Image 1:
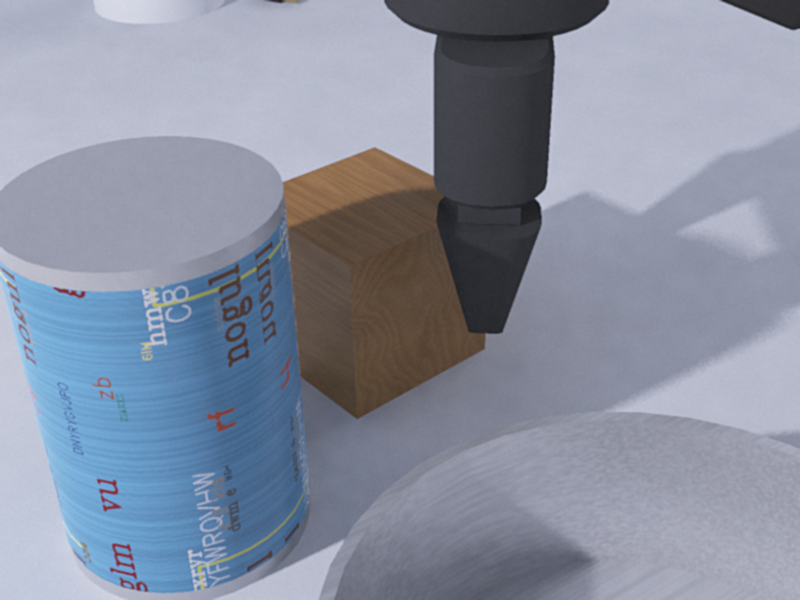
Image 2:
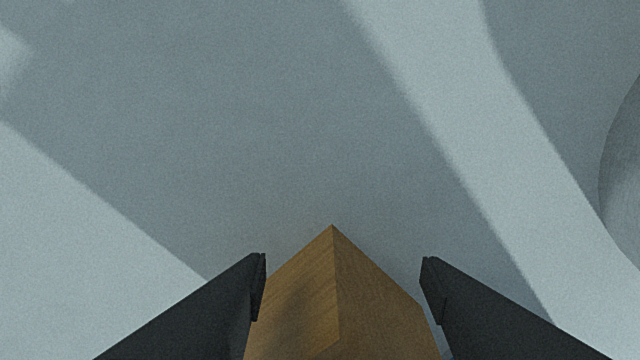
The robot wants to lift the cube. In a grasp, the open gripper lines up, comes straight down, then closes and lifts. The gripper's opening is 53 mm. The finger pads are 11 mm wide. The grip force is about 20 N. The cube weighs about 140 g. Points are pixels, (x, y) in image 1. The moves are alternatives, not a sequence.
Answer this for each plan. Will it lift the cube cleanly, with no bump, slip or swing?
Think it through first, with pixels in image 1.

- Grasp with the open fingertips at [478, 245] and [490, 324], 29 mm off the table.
Way in: clear.
The fingers overlap it by 32 mm from their tips.
They meet a corner or a slope.
That's too steep for friction to hold.
Answer: No

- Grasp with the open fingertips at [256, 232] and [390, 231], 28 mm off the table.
Way in: a finger hits the cube at [389, 155].
Answer: No
